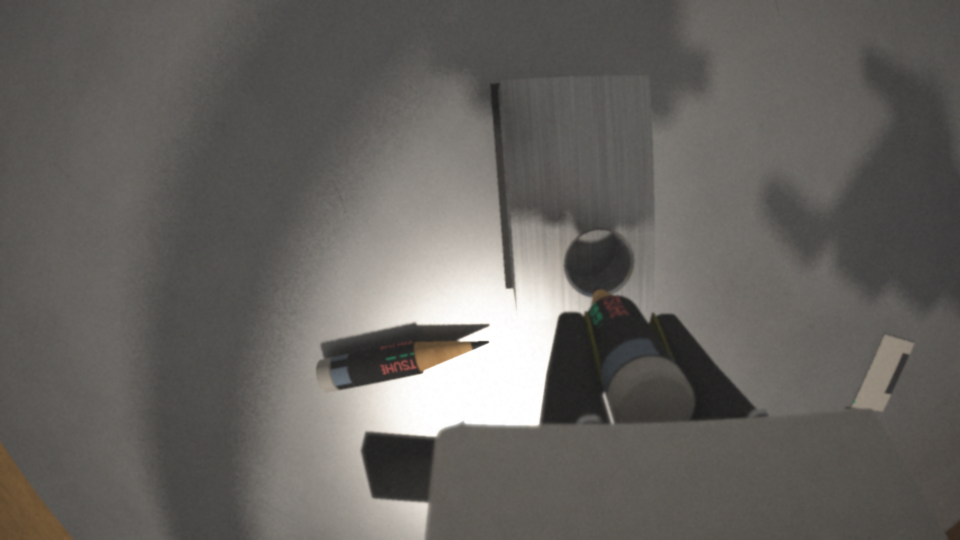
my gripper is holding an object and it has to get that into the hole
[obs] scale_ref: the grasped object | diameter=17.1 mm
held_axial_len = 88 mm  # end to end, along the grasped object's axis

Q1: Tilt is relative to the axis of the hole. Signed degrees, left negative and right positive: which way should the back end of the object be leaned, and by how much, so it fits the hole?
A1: +4°
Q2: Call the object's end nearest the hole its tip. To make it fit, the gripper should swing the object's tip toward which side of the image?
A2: Left
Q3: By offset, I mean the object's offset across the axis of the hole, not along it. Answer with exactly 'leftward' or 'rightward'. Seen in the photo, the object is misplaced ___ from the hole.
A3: leftward
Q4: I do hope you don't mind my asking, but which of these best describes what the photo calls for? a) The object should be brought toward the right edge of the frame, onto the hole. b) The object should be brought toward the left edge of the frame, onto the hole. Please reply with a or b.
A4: a
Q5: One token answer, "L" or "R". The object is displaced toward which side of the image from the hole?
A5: L
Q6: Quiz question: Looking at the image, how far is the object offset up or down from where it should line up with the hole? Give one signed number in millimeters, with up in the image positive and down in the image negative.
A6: -9.1 mm
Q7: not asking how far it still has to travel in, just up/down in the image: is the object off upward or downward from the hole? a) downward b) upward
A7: a
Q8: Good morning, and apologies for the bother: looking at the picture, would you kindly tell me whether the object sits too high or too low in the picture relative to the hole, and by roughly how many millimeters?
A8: Too low, by 9.1 mm
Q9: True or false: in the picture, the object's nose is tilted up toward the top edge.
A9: False
